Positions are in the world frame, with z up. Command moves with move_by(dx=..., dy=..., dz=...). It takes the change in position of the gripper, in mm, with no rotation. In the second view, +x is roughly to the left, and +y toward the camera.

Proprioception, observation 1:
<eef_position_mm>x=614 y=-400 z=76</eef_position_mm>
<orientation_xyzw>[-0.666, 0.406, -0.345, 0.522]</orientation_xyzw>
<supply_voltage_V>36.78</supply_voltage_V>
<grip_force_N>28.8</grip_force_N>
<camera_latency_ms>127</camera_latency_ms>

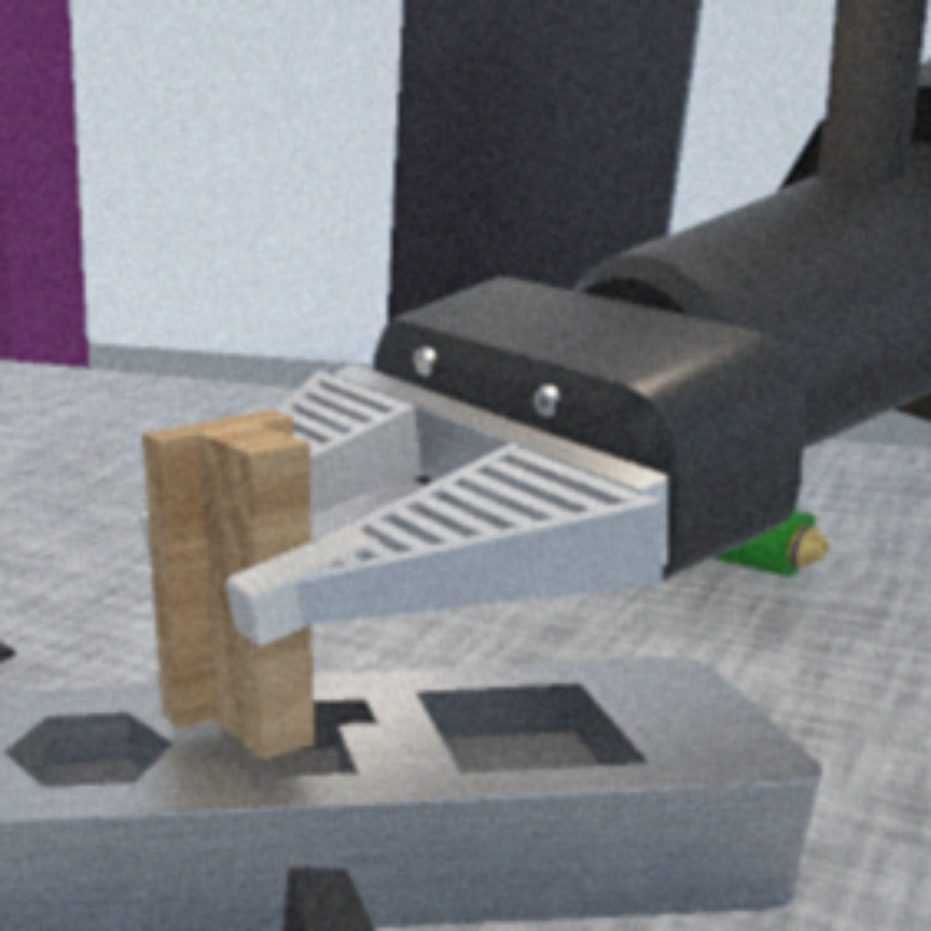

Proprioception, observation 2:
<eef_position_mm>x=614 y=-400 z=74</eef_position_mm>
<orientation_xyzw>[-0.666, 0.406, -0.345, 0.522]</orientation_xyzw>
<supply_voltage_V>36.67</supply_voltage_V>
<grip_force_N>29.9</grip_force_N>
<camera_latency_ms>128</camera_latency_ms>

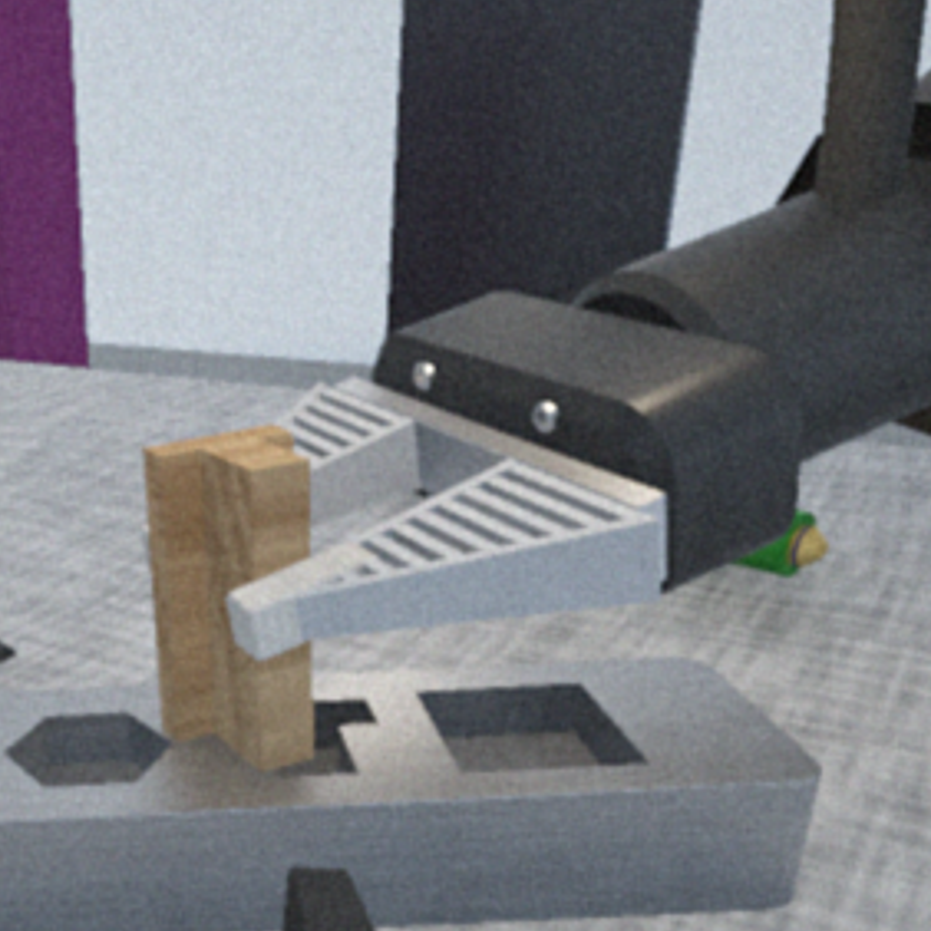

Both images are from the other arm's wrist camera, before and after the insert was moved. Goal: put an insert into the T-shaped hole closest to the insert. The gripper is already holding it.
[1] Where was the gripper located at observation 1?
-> x=614 y=-400 z=76
